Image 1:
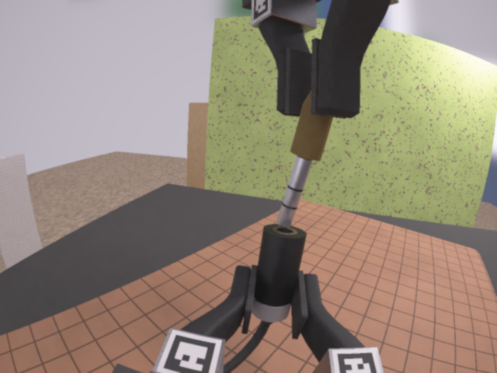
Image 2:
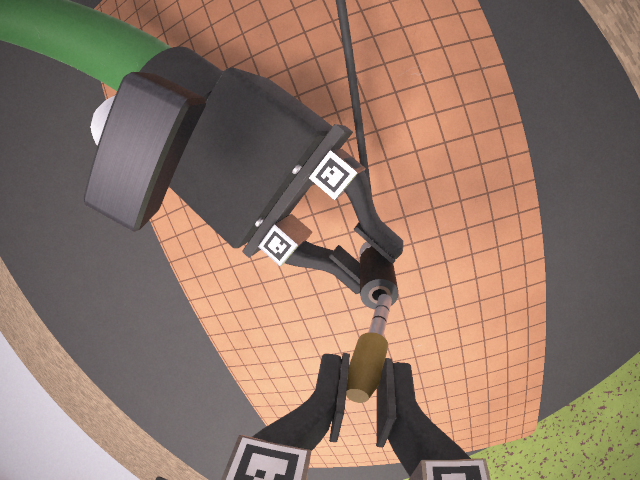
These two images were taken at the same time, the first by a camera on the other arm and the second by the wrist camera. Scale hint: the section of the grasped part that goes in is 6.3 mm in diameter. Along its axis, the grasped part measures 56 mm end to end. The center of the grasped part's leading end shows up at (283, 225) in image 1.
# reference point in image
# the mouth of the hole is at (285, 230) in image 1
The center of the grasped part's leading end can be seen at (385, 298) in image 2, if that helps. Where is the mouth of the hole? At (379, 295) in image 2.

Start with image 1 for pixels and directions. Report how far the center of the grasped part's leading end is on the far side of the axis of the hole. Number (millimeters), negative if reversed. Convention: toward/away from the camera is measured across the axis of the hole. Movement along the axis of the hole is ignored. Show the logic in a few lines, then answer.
Image 1: tip at (283, 225), hole at (285, 230)
Image 2: tip at (385, 298), hole at (379, 295)
Let g be the gap along the axis, d the offset away from image 1's camera, and s the offset to the right in image 1
s ≈ -1.1 mm
In image 1 it looks 1.9 mm out along the axis: 0.96 g + 0.29 d = 1.9
In image 2 it looks 2.5 mm across the axis (right is positive): 0.6 d - 0.8 s = 2.5
Solving: g = 1.2 mm, d = 2.7 mm
=> 2.7
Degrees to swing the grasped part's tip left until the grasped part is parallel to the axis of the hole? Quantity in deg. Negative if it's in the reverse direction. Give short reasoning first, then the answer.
Tip at (283, 225)
30 mm back along its center line: (305, 155)
If it were straight, that would be at (293, 152)
The difference has a component of 11.6 px right
At about 2.59 px/mm, that's 11.6 / 2.59 = 4.5 mm
Its tail end leans asin(4.5 / 30) = 9° that way, so its tip points left
=> -9
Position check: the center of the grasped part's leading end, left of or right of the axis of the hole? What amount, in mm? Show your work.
Tip at (283, 225), hole at (285, 230)
Gap along the axis ≈ 1.2 mm
Pushed straight in, it lands at (282, 228)
Its miss has a component of 2.8 px left
Scale that way ≈ 2.45 px/mm
Offset = 2.8 / 2.45 = 1.1 mm
=> Left, 1.1 mm
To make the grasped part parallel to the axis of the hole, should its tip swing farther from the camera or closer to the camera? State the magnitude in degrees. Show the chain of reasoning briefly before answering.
If it were straight, the grasped part would be seen about 74° from end-on
It's seen about 65° from end-on
Its tail end leans 74 - 65 = 9° closer to the camera, so its tip points farther from the camera
=> Closer, 9°
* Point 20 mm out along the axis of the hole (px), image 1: (292, 181)
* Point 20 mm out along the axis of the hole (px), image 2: (382, 324)
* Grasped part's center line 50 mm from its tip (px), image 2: (361, 383)
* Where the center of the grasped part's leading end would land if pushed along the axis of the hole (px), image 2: (385, 296)
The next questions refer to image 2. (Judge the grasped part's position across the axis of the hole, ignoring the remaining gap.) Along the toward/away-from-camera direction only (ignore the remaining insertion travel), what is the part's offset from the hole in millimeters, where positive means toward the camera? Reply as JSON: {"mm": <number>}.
{"mm": -1.5}
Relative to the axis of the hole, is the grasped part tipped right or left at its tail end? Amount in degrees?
Left, 13°
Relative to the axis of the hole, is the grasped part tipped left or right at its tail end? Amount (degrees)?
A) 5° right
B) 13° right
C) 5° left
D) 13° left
D
